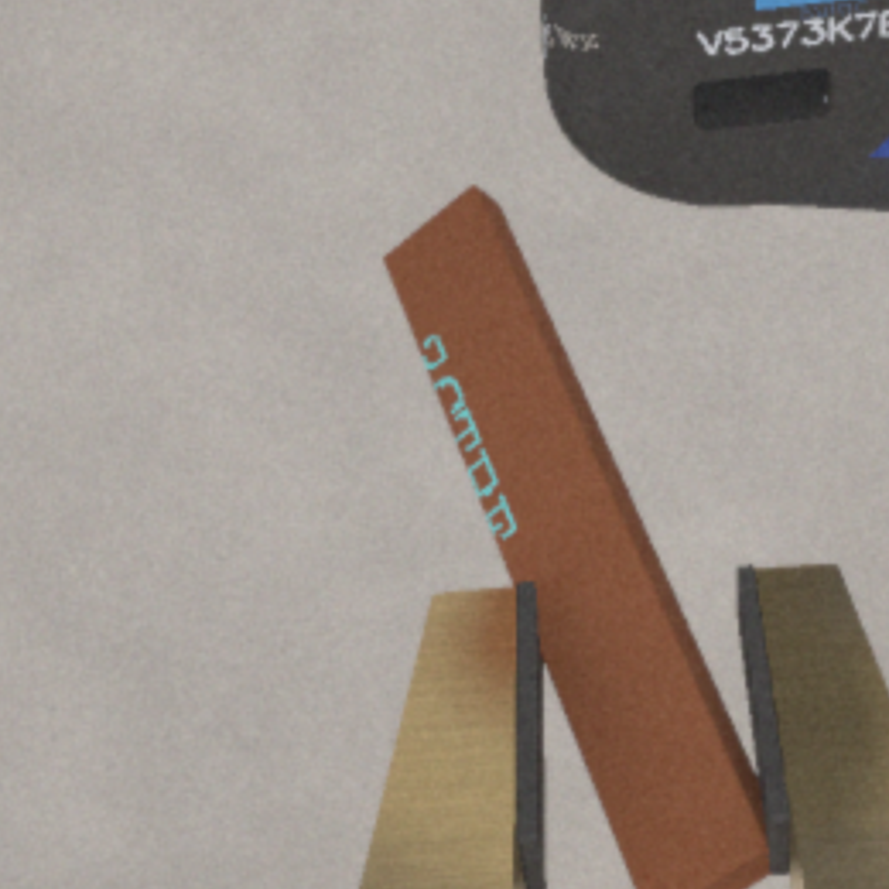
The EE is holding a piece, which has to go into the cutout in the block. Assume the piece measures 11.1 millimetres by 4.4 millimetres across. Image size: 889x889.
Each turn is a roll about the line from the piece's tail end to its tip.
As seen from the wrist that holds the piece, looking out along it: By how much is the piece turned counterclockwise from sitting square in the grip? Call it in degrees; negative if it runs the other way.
31
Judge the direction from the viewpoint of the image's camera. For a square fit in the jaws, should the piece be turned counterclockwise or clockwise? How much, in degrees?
31° clockwise
